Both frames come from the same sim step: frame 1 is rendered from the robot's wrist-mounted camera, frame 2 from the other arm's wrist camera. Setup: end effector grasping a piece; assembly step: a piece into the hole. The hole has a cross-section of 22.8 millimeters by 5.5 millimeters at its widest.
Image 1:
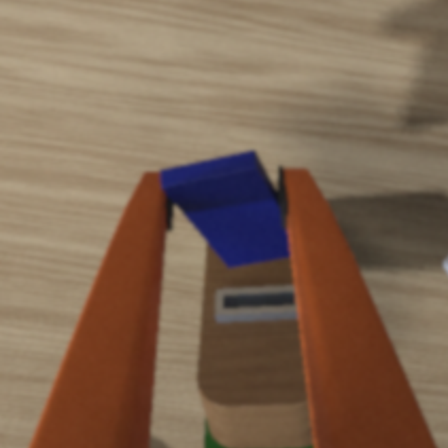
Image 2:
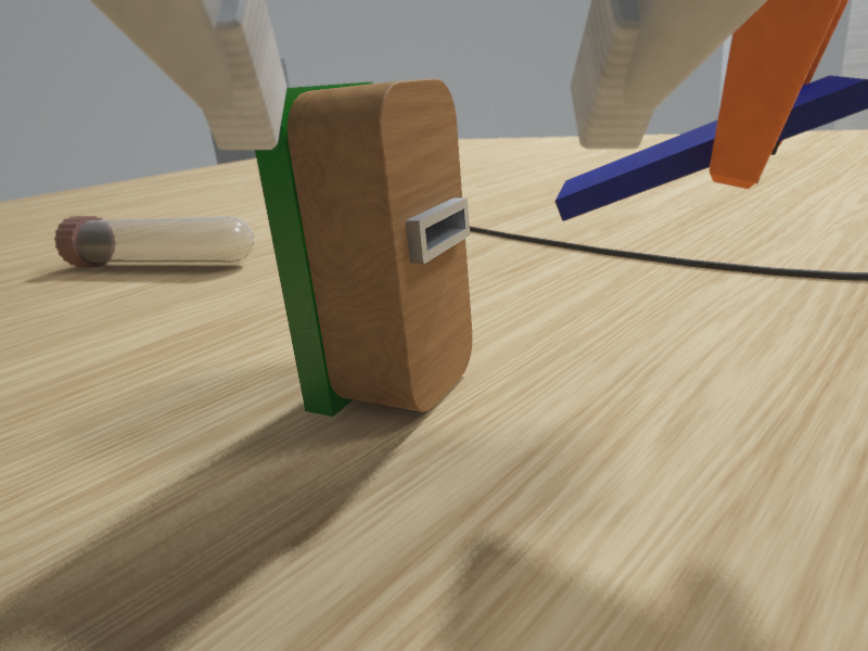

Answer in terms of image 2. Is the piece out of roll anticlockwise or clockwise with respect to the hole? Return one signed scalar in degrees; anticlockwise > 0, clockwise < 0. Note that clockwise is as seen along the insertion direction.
3
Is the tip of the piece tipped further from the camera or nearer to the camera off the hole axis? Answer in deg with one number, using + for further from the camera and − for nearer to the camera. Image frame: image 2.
-5
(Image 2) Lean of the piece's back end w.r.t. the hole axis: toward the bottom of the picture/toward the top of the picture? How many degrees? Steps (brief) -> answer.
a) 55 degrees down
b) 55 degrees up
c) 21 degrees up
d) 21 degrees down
Tip at (563, 199)
50 mm back along its center line: (826, 98)
If it were straight, that would be at (840, 198)
The difference has a component of 103.6 px toward the top of the picture
At about 5.78 px/mm, that's 103.6 / 5.78 = 17.9 mm
Its back end leans asin(17.9 / 50) = 21° that way, so its tip points toward the bottom of the picture
Answer: c
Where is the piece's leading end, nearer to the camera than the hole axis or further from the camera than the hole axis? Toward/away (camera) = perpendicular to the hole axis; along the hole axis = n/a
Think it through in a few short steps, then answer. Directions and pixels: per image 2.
Image 2: tip at (563, 199), hole at (446, 228)
Image 1: tip at (265, 253), hole at (258, 300)
Let g be the gap along the axis, d the offset away from image 2's camera, and s the offset downward in image 2
s ≈ -6.8 mm
In image 2 it looks 25.2 mm out along the axis: 0.9 g + 0.44 d + 0.01 s = 25.2
In image 1 it looks 3.9 mm across the axis (right is positive): -0.94 d + 0.34 s = 3.9
Solving: g = 31.3 mm, d = -6.6 mm
Answer: nearer
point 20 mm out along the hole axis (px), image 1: (252, 259)
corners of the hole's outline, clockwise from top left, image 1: (223, 294), (294, 291), (295, 305), (222, 308)
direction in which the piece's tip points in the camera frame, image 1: [0.28, 0.42, 0.86]
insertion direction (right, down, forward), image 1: [0.12, 0.72, 0.69]
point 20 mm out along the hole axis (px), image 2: (522, 230)
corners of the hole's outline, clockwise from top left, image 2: (425, 228), (464, 208), (465, 228), (427, 251)
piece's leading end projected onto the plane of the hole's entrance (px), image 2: (435, 200)
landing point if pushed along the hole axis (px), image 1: (274, 320)
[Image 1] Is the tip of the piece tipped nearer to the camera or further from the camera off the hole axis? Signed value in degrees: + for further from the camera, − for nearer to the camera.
19
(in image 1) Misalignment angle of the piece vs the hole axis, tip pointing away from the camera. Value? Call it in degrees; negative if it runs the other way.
19
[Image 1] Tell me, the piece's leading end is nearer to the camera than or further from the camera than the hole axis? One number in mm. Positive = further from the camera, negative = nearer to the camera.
-8.6
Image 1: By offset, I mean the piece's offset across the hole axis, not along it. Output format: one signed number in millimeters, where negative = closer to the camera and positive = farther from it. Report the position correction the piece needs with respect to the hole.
8.6
